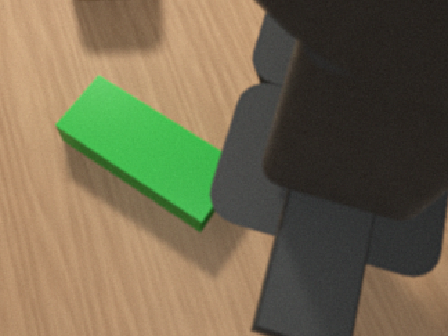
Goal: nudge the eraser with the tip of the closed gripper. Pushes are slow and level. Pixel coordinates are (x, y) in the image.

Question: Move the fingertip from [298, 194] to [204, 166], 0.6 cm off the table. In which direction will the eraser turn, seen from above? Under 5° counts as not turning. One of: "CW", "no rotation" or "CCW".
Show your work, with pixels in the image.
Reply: In the image, it goes mostly left.
The center of mass is at [148, 151].
The push's line passes through the center of mass.
Pushing left, through the center of mass, slides it with almost no turn.
Answer: no rotation
